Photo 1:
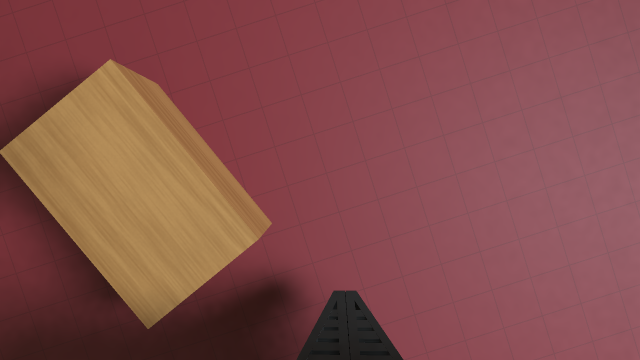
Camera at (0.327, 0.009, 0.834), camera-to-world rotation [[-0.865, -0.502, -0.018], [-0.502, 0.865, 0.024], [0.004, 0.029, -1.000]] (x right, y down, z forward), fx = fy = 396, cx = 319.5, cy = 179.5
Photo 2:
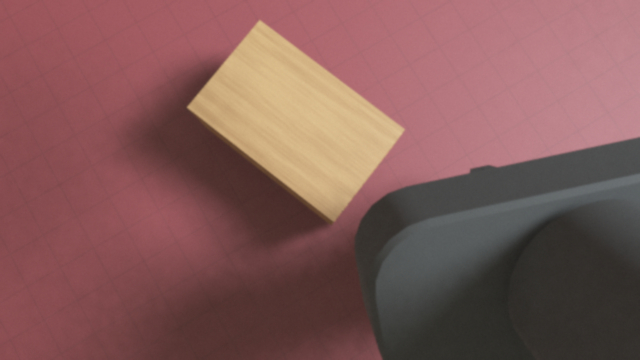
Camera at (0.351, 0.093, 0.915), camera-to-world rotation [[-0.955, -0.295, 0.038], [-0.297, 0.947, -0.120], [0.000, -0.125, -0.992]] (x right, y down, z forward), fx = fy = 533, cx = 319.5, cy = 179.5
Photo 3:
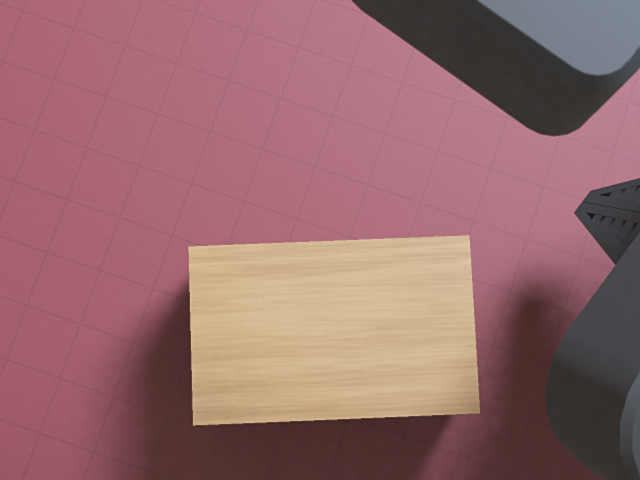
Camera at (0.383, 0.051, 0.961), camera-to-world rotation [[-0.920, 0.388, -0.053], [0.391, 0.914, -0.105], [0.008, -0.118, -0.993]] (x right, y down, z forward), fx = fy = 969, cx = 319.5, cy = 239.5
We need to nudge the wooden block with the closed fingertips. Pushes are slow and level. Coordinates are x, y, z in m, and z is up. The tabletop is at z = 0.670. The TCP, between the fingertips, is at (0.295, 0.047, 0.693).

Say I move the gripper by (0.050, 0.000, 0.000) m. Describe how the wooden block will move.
It slides along with almost no turn.

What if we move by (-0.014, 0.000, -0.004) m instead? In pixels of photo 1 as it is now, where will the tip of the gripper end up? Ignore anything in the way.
(375, 318)

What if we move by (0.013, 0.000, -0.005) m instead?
(313, 281)

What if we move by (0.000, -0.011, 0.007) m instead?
(362, 282)
